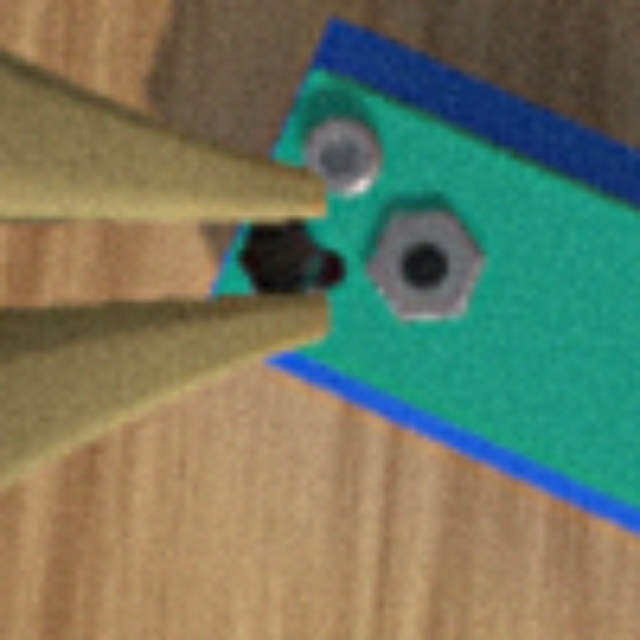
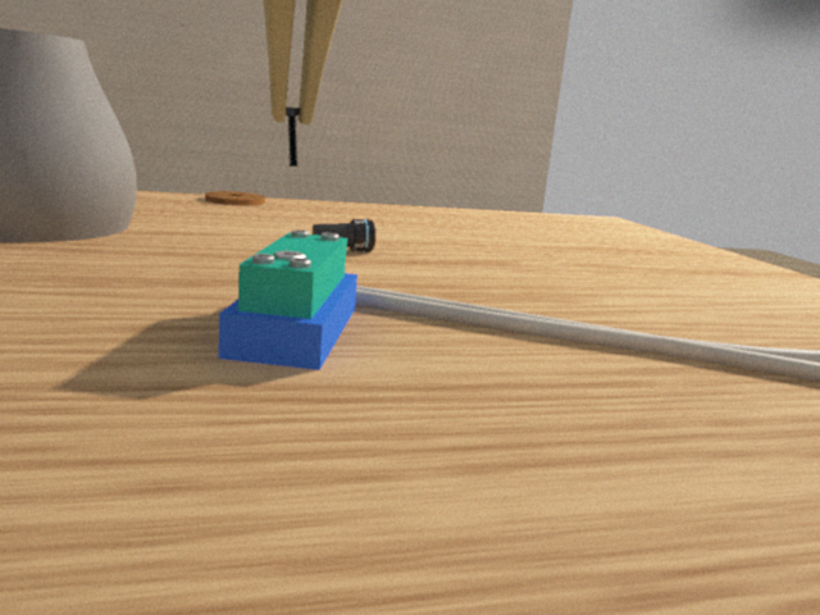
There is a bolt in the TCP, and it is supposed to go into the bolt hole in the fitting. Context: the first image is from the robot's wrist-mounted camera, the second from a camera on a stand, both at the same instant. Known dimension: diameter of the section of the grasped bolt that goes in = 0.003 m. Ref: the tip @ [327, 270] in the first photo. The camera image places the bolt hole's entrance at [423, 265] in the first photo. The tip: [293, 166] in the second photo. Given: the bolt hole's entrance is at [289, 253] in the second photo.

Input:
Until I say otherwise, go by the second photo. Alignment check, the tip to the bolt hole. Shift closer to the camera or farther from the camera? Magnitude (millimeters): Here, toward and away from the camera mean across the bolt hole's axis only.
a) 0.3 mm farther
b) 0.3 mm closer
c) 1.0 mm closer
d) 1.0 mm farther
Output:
d
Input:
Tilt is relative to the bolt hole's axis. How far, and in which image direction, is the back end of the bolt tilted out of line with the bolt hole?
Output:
5° to the left
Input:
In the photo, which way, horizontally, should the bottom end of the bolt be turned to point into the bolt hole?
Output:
Left
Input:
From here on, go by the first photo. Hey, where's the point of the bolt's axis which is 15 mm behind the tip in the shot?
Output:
[280, 256]
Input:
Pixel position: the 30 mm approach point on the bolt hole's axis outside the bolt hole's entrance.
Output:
[326, 271]
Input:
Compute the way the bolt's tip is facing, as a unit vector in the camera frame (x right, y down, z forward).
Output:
[0.03, 0.09, 1.00]
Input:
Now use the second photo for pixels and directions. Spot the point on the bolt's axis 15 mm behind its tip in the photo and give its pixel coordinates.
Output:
[291, 112]
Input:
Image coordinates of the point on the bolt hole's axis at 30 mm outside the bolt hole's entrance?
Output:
[293, 152]
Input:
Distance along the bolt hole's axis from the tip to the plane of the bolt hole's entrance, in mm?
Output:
26.2 mm
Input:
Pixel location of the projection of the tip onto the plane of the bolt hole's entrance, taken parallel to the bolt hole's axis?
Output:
[290, 254]
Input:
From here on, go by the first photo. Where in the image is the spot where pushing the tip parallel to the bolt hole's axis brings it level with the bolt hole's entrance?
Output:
[411, 265]
